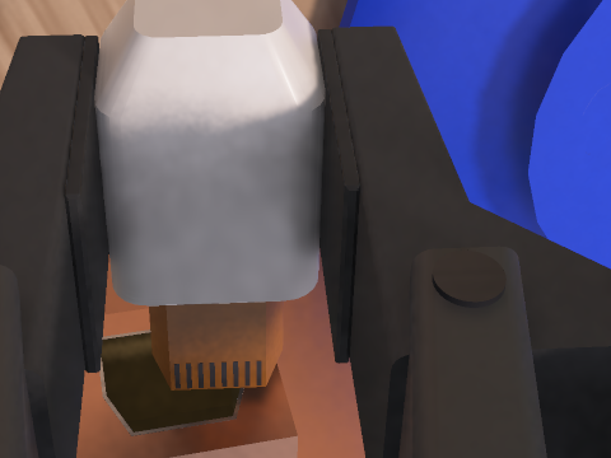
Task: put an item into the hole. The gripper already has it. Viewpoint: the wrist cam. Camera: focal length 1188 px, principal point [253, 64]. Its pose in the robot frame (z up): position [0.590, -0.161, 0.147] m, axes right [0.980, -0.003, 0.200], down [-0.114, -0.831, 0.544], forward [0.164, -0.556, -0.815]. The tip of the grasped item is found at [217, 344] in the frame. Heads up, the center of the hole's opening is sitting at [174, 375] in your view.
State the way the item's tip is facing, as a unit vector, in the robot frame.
[0.00, -1.00, -0.01]

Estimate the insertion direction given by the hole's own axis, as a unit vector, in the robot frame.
[0.00, -1.00, 0.00]

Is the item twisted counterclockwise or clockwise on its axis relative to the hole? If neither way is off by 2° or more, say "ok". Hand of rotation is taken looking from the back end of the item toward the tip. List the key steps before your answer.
Across its tip, its midline runs from [152, 346] to [282, 342]
Matched to the hole, that would run from [153, 354] to [280, 334]
So it's rolled about 9° clockwise
Final answer: Clockwise

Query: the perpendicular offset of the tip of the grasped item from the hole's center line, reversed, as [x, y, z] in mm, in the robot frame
[-4.8, 0.0, 2.1]

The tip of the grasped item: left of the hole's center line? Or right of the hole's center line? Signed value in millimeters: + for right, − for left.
4.5

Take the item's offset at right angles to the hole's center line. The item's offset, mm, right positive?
4.5 mm

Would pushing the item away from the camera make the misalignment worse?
Yes

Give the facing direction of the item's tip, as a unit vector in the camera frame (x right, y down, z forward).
[0.00, 0.83, 0.56]

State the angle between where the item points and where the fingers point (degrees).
90

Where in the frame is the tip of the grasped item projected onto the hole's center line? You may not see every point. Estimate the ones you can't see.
[173, 367]

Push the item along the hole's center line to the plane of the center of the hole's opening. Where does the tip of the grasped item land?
[217, 352]

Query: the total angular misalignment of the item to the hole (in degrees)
1
